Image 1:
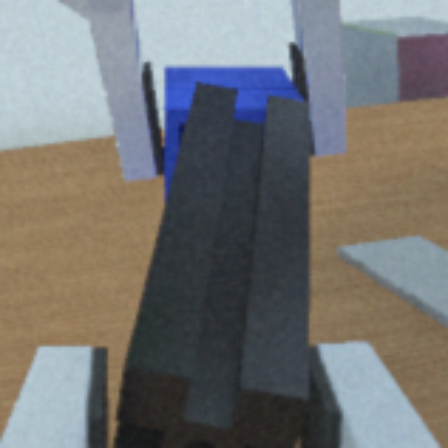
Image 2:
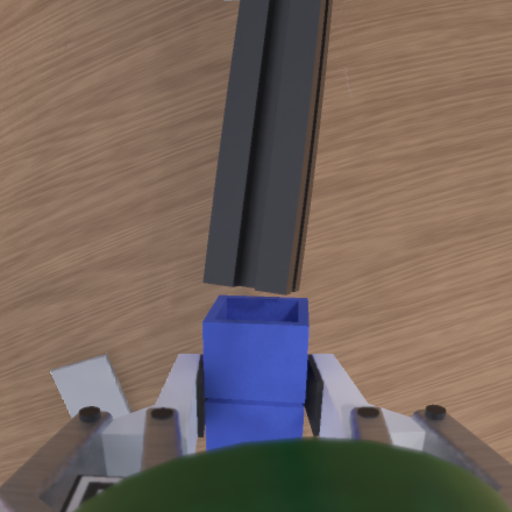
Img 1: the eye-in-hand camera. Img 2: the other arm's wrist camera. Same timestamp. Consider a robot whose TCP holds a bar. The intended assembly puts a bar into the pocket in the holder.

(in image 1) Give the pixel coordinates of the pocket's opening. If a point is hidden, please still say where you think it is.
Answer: (235, 177)
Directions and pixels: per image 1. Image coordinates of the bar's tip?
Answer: (243, 143)
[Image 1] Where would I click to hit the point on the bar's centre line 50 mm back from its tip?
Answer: (225, 276)
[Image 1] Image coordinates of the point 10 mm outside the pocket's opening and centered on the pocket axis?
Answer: (238, 191)
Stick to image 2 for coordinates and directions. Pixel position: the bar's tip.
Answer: (253, 286)
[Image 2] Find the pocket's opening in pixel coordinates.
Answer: (259, 308)
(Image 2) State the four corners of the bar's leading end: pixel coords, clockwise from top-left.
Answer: (202, 282), (227, 279), (299, 290), (285, 295)
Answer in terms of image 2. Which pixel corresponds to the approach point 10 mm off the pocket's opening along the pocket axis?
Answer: (260, 272)
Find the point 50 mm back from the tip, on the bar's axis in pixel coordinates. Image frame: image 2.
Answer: (278, 93)
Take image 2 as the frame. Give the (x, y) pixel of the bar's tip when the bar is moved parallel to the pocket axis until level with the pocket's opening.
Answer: (253, 317)
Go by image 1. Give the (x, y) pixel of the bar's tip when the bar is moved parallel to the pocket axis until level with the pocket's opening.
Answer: (240, 134)
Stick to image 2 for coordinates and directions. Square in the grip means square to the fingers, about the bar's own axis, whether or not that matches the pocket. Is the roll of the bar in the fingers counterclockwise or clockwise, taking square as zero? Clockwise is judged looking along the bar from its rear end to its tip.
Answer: clockwise
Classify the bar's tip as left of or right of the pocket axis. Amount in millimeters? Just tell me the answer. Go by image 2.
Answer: left, 1.6 mm
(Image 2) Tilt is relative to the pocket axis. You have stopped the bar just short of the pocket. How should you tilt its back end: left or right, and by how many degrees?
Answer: Left, 7°
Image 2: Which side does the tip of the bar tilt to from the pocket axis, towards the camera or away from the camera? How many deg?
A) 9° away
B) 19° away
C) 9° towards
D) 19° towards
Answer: C
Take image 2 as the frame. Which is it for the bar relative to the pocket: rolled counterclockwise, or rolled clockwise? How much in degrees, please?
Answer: clockwise, 9°
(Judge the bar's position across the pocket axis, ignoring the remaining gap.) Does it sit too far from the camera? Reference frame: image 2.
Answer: No.
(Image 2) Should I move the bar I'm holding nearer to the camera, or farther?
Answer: I should move it farther.
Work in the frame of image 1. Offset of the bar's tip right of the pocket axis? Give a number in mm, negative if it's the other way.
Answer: 0.7
